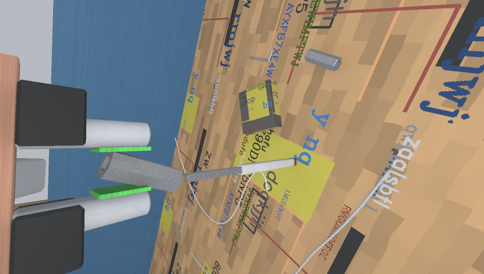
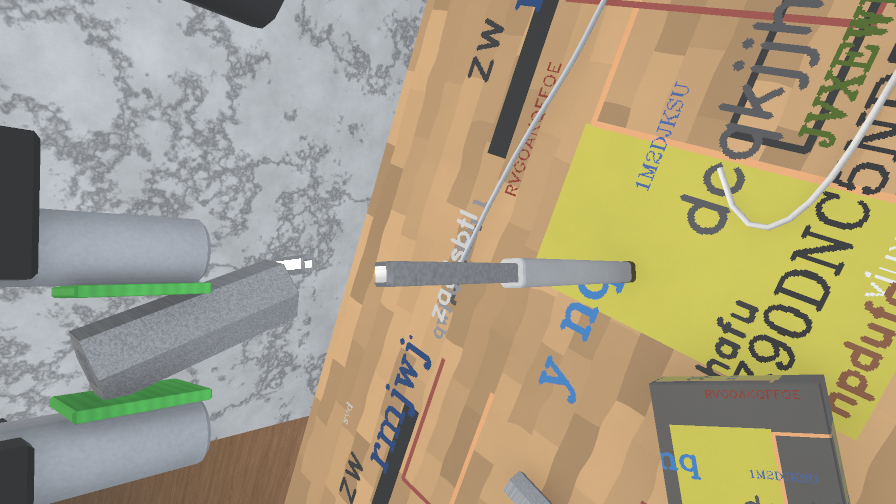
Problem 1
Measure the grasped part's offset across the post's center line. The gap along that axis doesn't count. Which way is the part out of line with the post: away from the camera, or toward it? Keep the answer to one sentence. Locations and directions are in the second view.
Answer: It is out of line away from the camera.
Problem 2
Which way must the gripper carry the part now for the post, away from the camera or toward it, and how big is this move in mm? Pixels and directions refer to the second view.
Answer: Toward the camera, 17 mm.
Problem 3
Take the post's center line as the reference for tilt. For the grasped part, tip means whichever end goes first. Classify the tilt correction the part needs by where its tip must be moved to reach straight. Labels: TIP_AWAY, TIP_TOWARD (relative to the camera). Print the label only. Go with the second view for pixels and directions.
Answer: TIP_AWAY
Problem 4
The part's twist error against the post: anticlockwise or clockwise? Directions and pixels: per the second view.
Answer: The twist error is clockwise.
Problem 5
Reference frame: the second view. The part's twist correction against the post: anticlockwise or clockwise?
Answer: The twist correction is anticlockwise.
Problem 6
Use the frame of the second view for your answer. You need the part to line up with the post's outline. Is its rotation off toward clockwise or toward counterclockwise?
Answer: It's off toward clockwise.
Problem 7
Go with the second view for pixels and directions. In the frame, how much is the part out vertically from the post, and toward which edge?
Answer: 3 mm, toward the bottom edge
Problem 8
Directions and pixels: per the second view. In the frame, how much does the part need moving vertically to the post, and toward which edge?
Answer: 3 mm, toward the top edge
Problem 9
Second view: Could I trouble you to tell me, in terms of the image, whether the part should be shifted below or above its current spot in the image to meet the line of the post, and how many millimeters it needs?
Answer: Above, 3 mm
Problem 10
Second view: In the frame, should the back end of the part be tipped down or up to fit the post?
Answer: up
